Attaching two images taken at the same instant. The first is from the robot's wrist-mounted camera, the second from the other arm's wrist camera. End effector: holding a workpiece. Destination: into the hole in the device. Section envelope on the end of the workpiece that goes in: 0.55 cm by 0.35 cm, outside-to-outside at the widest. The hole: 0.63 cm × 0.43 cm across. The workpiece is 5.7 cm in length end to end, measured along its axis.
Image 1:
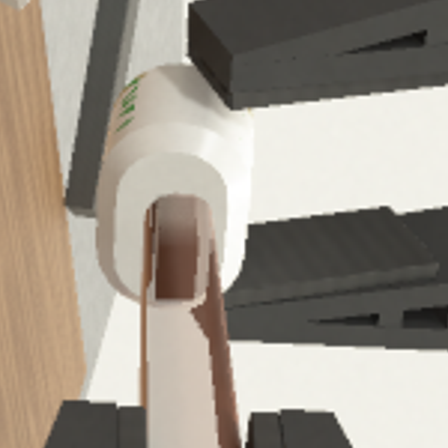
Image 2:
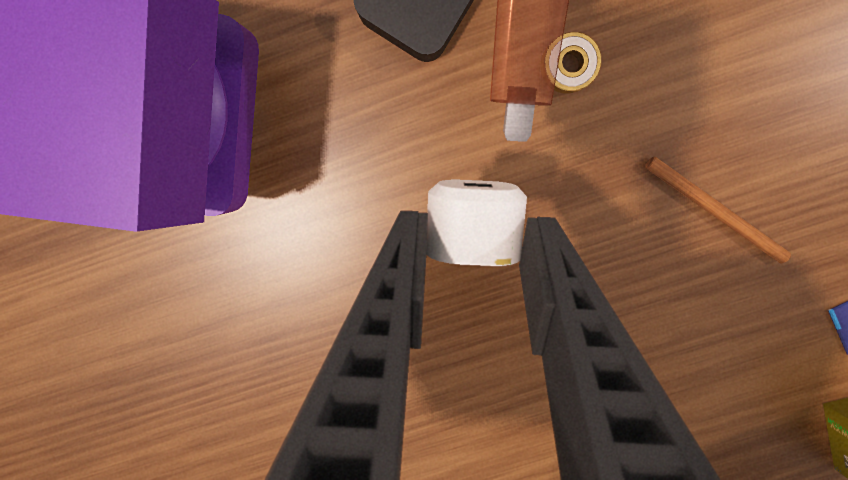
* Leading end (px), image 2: (515, 140)
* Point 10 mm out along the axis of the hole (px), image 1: (166, 281)
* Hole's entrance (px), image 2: (477, 185)
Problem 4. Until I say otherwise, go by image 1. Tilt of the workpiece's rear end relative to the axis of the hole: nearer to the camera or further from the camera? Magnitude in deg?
1 degree nearer
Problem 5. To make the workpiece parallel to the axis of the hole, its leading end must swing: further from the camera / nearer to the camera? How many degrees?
1 degree nearer
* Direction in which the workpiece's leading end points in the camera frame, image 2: [-0.06, 0.93, 0.37]
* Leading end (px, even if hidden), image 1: (173, 215)
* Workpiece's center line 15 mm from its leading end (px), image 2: (524, 66)
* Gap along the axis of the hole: 1.0 cm
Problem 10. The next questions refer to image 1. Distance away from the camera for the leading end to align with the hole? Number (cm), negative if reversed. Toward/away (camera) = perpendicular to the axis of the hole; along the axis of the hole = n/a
0.7
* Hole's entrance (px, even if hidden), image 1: (172, 230)
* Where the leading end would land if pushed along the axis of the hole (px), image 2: (511, 186)
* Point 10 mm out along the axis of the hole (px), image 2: (481, 138)
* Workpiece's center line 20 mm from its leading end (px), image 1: (179, 328)
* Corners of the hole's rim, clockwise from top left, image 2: (463, 182), (491, 183), (493, 187), (464, 186)
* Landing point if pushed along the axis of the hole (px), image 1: (179, 165)
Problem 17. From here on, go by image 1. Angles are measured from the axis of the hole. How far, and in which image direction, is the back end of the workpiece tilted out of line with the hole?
5° to the right
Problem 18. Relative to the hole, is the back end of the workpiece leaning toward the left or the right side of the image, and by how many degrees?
Toward the right side, 5 degrees
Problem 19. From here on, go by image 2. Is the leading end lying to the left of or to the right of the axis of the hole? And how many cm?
0.7 cm right
